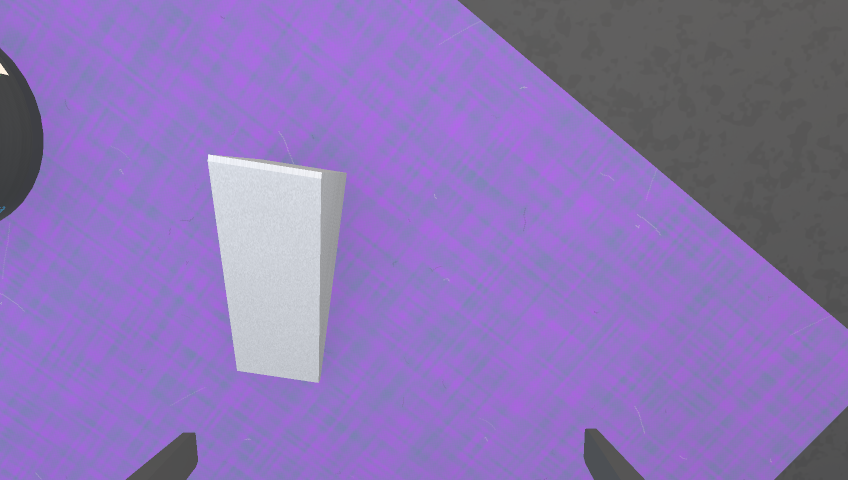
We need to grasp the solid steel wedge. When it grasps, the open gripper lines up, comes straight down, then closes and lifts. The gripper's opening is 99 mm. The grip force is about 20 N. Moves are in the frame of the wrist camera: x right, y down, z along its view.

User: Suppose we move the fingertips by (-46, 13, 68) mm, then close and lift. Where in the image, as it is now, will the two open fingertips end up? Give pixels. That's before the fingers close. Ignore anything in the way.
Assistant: (170, 400) and (411, 397)

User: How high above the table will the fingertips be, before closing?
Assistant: 11 mm

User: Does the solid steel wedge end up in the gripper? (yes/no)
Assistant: no

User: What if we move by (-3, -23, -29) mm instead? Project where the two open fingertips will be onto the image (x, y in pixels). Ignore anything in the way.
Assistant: (101, 398) and (623, 392)

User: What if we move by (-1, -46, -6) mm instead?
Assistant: (178, 268) and (589, 263)

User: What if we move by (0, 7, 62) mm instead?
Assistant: (278, 391) and (526, 388)

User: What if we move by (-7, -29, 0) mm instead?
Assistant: (171, 332) and (558, 327)

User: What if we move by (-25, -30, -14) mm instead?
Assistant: (53, 344) and (495, 339)

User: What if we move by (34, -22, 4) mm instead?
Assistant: (334, 357) and (708, 353)

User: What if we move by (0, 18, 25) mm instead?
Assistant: (238, 465) and (554, 462)
